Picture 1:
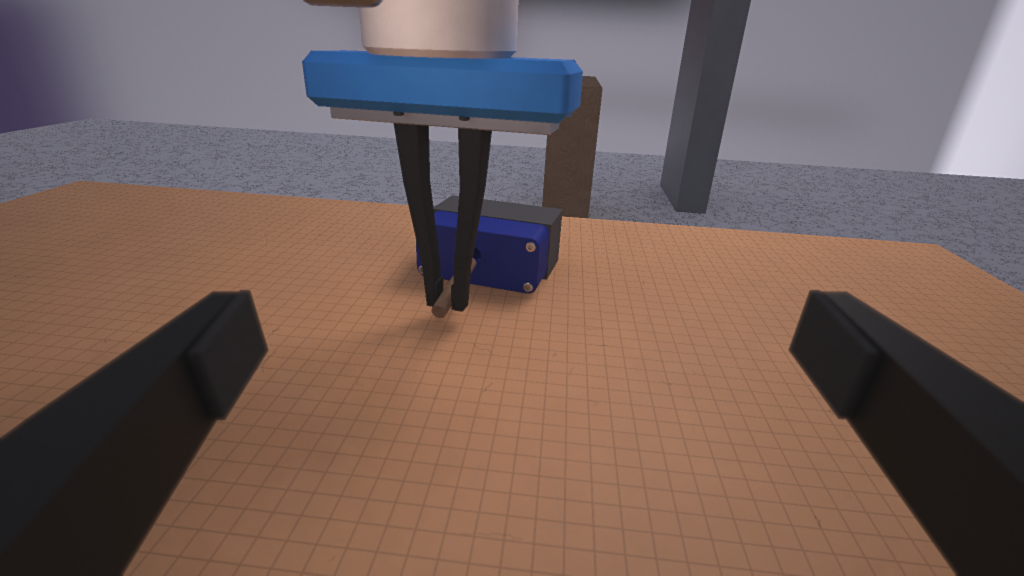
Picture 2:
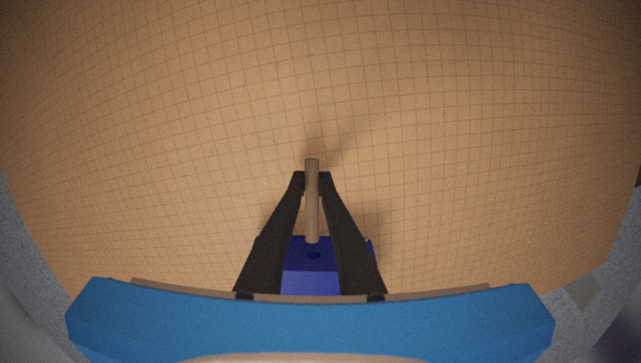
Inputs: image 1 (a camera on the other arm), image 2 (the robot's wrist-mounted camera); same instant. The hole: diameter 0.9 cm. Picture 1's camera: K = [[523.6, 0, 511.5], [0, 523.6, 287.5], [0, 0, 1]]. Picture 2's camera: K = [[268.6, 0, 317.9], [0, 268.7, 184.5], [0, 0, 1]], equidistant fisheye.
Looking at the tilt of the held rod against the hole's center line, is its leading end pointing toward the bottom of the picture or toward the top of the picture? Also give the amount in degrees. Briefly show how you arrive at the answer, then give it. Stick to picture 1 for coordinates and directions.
Leading end at (469, 262)
50 mm back along its center line: (441, 308)
If it were straight, that would be at (438, 294)
The difference has a component of 14.1 px toward the bottom of the picture
At about 1.59 px/mm, that's 14.1 / 1.59 = 8.9 mm
Its tail end leans asin(8.9 / 50) = 10° that way, so its leading end points toward the top of the picture
Final answer: Up, 10°
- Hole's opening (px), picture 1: (474, 254)
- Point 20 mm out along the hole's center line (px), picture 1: (463, 265)
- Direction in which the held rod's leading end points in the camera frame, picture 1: [0.26, -0.56, 0.78]
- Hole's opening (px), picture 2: (313, 254)
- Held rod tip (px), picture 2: (312, 240)
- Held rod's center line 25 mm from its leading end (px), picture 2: (311, 204)
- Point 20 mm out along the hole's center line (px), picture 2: (314, 230)
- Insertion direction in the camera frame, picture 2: [-0.03, 0.90, 0.43]
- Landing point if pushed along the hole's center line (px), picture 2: (311, 253)
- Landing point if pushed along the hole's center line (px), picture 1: (475, 256)
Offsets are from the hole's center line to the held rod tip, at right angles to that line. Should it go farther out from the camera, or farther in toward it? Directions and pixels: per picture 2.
Farther in toward the camera, 1.1 mm.
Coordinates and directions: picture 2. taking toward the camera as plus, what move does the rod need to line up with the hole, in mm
+1.1 mm
